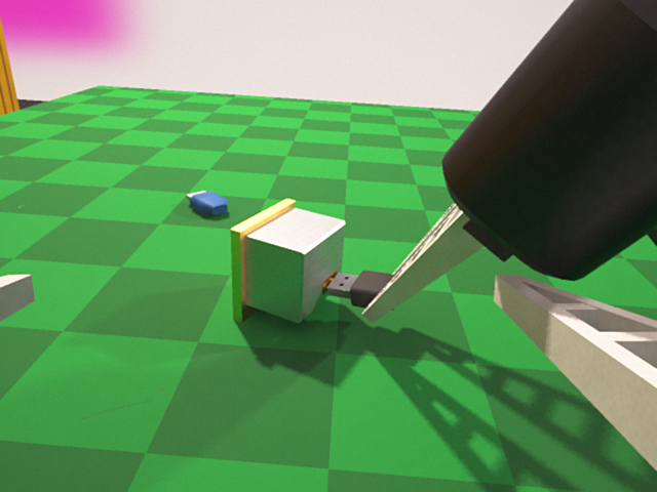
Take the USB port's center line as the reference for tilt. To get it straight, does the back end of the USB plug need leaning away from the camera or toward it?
Away from the camera
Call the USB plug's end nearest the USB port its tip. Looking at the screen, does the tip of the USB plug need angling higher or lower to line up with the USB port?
Higher
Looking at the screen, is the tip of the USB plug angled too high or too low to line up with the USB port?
Too low
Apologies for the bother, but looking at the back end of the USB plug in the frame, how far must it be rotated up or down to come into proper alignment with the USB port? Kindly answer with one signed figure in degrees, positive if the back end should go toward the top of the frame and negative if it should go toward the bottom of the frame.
-8°
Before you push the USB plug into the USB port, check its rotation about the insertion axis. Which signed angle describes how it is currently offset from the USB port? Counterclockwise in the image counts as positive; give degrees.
+9°
